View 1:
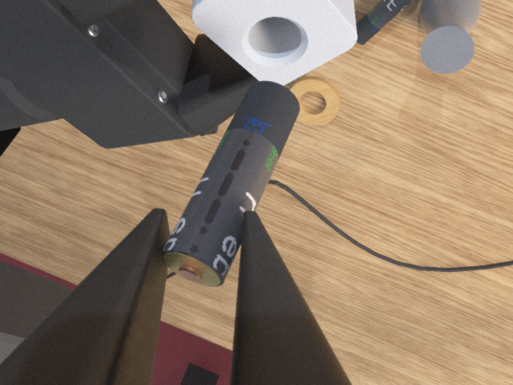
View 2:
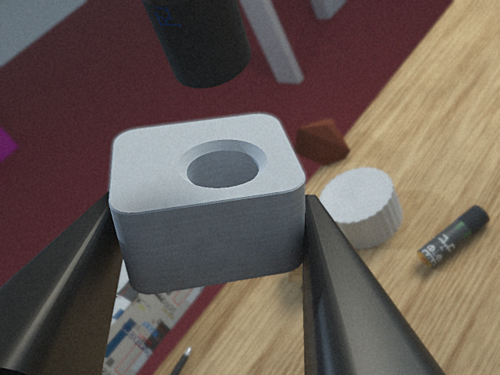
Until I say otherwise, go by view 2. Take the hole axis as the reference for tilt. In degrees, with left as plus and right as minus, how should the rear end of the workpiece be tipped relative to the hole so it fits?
-12°

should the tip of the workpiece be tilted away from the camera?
no

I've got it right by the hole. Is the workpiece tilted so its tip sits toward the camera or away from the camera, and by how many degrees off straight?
Tip away from the camera, 15°
